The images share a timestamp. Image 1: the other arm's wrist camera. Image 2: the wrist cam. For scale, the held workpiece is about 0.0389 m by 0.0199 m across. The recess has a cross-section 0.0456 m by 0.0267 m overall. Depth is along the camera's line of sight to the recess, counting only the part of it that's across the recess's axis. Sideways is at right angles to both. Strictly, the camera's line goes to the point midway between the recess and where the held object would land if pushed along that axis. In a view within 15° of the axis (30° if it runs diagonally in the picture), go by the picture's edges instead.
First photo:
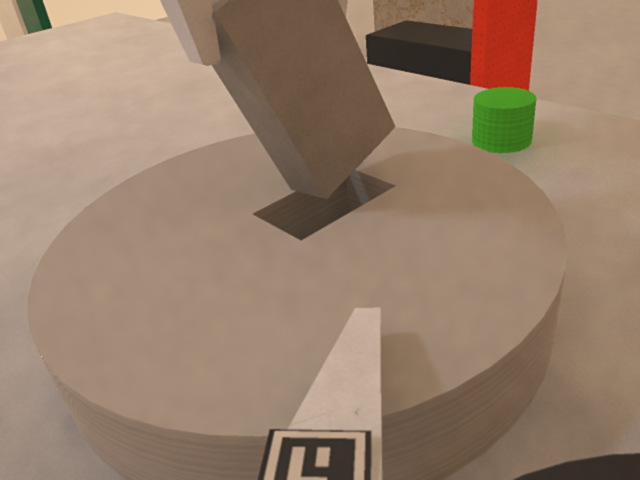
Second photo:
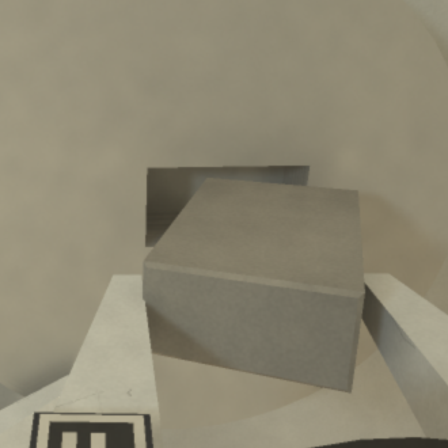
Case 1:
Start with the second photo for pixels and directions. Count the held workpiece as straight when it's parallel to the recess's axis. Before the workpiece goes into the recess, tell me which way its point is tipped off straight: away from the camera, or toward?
Away

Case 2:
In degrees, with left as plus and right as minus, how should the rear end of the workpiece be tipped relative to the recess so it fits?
-13°

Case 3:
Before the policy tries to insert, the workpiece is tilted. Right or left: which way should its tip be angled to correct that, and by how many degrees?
Left, 13 degrees

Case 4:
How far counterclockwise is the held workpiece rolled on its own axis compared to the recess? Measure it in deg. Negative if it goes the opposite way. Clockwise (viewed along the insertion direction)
1

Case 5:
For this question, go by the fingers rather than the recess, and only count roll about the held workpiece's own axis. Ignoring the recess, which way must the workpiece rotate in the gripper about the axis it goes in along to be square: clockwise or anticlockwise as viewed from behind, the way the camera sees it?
anticlockwise
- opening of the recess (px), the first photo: (325, 199)
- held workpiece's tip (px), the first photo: (344, 160)
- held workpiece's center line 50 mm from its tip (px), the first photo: (276, 36)
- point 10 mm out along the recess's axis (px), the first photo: (322, 174)
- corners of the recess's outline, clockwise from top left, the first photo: (251, 214), (344, 166), (396, 185), (301, 240)
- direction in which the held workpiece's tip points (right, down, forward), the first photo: [0.44, 0.69, 0.58]
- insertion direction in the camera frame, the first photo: [0.10, 0.83, 0.55]
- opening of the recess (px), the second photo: (224, 208)
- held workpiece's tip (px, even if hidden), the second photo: (276, 217)
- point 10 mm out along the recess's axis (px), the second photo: (230, 223)
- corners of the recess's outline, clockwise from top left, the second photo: (147, 167), (309, 165), (298, 246), (145, 247)
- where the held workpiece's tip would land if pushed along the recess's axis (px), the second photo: (268, 201)
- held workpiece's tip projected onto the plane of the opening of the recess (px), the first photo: (346, 184)

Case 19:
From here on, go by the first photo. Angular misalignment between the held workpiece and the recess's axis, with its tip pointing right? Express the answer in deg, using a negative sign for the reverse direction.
20

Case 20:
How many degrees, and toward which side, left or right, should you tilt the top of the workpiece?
20 degrees, right

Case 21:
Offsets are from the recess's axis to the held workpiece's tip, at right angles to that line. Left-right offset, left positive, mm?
-8.2 mm

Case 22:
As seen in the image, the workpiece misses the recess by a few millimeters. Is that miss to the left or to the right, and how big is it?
To the right, 8.2 mm
